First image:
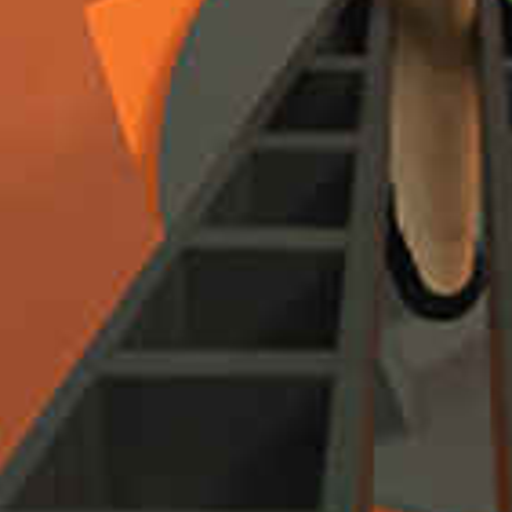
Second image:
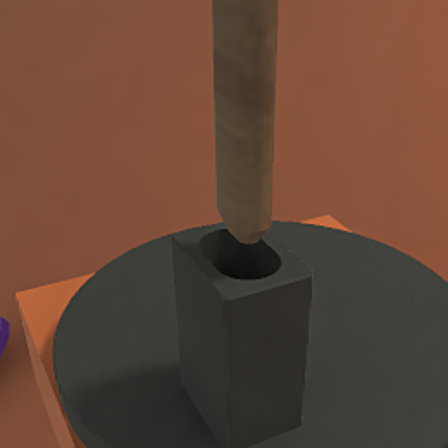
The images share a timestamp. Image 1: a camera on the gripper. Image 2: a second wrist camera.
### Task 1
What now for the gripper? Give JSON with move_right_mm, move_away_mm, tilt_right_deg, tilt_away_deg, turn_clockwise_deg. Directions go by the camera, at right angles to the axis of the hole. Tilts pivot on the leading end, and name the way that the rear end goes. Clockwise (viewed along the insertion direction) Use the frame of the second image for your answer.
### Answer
{"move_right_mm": -0.8, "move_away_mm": 1.8, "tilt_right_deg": 0, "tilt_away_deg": 0, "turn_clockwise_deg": -1}
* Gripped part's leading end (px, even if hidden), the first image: [433, 246]
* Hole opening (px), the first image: [428, 244]
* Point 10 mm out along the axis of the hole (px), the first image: [428, 222]
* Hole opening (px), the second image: [239, 252]
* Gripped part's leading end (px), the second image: [243, 233]
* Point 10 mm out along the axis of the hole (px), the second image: [239, 208]
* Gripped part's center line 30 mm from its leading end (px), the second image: [244, 76]
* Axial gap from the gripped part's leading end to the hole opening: 5.6 mm
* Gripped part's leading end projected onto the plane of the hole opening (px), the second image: [243, 257]
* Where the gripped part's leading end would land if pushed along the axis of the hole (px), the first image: [433, 258]
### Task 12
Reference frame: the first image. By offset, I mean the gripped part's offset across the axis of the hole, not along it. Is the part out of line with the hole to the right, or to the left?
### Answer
right
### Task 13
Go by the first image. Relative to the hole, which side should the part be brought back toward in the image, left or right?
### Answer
Left
